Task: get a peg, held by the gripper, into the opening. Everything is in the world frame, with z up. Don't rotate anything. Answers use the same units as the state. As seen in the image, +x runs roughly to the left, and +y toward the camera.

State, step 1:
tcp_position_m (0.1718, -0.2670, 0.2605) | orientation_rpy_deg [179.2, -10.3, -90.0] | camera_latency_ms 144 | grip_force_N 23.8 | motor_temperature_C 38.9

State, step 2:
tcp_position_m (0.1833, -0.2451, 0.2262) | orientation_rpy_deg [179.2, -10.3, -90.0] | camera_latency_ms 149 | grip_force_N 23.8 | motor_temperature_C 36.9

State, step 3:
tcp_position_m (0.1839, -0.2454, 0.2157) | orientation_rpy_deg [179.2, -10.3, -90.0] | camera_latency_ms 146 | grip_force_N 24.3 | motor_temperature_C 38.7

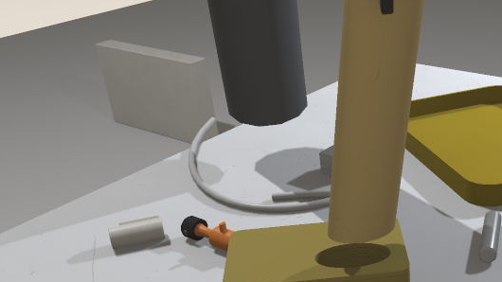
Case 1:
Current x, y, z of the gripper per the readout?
(0.1839, -0.2454, 0.2157)
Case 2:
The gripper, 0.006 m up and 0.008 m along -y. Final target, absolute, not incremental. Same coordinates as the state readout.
(0.1839, -0.2534, 0.2217)
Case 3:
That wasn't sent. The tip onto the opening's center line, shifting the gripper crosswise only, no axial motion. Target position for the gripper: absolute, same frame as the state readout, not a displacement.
(0.1899, -0.2433, 0.2157)
